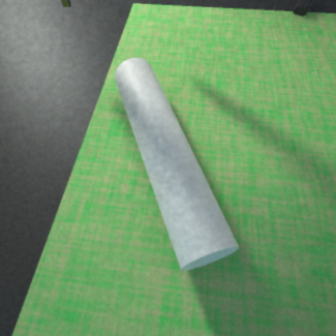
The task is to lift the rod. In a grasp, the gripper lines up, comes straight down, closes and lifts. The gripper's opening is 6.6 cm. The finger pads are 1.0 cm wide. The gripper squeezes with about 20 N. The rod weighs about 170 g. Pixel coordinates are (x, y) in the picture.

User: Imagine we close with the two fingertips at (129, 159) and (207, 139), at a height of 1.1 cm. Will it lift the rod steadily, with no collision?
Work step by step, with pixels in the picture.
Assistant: Way in: clear.
The fingers overlap it by 2.6 cm from their tips.
Width at the pads: 3.6 cm
Once gripped, the pads press on it head-on.
Weight: about 170 g
Center of mass: (163, 145), 0.0 cm horizontally from the middle of where it's gripped
The pads can hold that.
Answer: Yes
